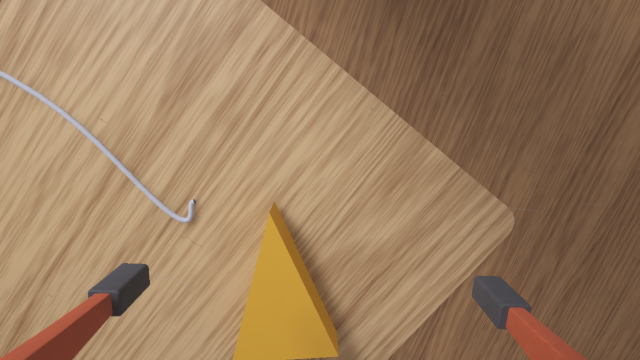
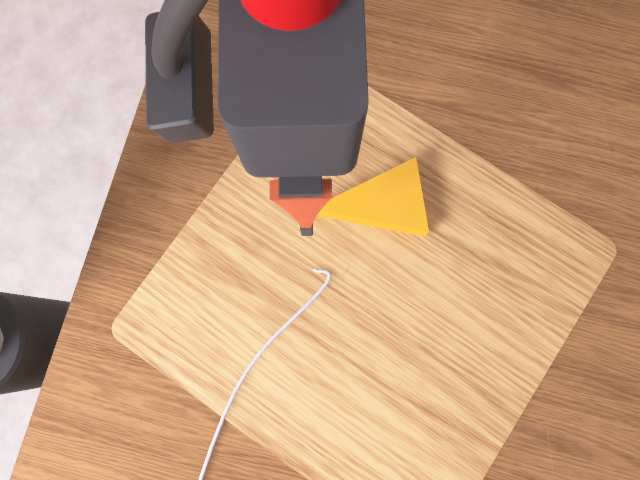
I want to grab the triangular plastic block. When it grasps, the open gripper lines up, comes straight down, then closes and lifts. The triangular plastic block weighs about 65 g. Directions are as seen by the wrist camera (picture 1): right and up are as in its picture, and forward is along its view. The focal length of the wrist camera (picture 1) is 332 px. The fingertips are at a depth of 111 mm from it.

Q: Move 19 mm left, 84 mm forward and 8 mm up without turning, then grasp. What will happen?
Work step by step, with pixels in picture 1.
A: Open fingertips: (191, 220) and (375, 227)
Their height above the table: 14 mm
Way in: clear.
The fingers overlap it by 9 mm from their tips.
Width at the pads: 8 mm
Once gripped, the pads press on it about 20° from head-on.
Weight: about 65 g
Center of mass: (282, 303), 54 mm horizontally from the middle of where it's gripped
The pads can hold that.
Answer: It's held firmly, and lifts cleanly.
